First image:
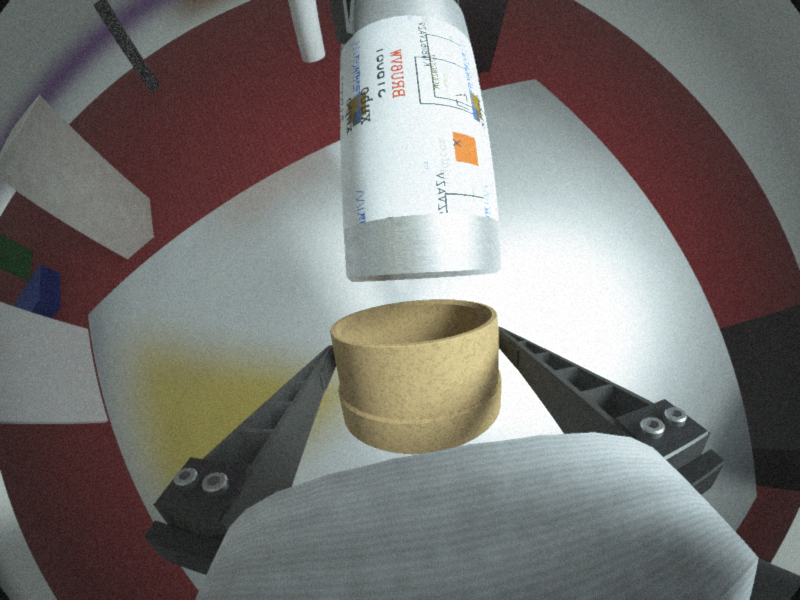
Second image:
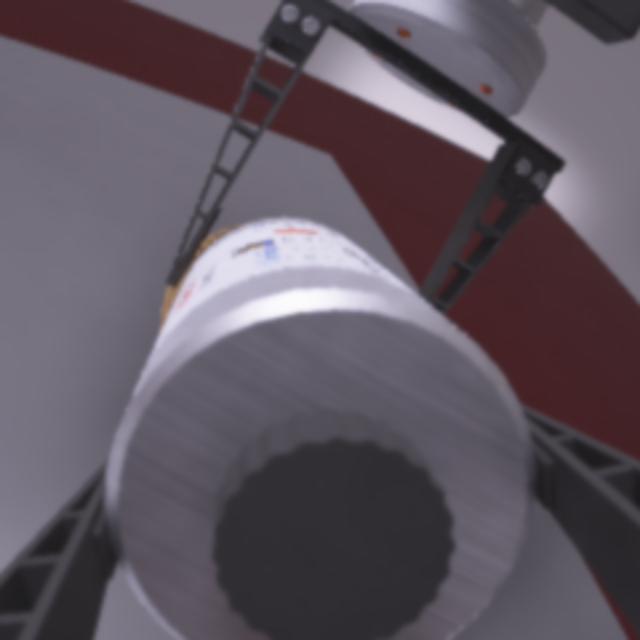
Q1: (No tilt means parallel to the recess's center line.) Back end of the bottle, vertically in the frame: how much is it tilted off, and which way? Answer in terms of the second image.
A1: 4°, down
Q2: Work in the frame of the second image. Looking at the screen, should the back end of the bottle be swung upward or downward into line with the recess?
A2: upward
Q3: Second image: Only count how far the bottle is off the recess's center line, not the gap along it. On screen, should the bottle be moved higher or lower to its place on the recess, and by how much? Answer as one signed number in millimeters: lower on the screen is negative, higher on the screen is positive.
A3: -9.0 mm
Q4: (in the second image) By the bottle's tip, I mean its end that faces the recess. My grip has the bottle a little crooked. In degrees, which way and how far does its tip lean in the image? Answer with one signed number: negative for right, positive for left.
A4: -5°
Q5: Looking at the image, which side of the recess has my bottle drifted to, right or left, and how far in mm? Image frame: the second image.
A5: Left, 1.8 mm
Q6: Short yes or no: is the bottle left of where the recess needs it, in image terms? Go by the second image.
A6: Yes
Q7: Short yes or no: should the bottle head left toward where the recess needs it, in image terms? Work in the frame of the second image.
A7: No
